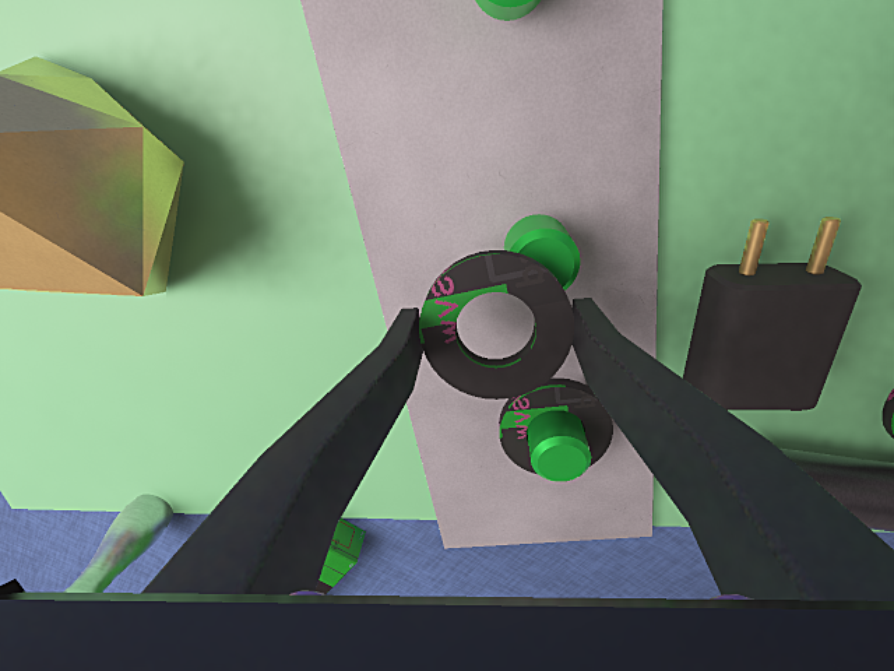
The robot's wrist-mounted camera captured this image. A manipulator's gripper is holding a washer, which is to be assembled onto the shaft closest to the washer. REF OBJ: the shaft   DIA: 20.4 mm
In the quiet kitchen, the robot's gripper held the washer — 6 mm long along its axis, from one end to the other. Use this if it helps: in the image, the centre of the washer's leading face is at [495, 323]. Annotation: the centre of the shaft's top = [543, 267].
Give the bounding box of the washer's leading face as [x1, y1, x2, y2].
[422, 250, 570, 388]
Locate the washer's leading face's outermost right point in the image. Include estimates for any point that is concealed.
[569, 310]
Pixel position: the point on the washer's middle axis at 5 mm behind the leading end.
[495, 329]
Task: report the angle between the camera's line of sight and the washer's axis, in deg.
20
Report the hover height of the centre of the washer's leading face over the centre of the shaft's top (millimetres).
5.1
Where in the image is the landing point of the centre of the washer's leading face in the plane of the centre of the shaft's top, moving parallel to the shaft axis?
[494, 316]
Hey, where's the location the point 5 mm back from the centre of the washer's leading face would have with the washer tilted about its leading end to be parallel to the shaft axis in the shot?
[495, 331]
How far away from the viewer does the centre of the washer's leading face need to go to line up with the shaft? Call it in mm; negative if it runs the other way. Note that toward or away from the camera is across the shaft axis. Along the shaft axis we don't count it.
-12.0
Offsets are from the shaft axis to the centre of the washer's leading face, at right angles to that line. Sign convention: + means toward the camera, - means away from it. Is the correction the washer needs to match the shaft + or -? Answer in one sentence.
The correction is +.
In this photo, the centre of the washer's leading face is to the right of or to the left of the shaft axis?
left
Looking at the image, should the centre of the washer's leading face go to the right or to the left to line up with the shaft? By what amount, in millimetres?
15.7 mm right
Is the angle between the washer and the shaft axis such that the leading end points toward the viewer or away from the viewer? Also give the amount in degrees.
5° away
